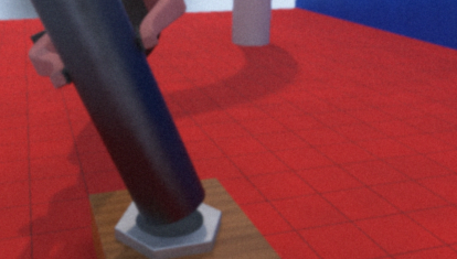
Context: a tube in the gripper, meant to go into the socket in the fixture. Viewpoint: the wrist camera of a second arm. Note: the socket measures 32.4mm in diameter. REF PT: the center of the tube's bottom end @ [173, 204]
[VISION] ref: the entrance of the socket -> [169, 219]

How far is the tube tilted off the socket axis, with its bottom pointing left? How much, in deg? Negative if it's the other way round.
-22
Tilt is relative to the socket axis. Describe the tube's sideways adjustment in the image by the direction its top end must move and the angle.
Right, 22°
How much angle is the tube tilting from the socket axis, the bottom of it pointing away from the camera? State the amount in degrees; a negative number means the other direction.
1
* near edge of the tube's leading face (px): [173, 222]
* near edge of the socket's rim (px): [169, 237]
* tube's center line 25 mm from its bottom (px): [152, 159]
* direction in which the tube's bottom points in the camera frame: [0.38, 0.84, 0.38]
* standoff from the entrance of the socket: 8.4 mm
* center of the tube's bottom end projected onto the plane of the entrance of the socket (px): [173, 220]
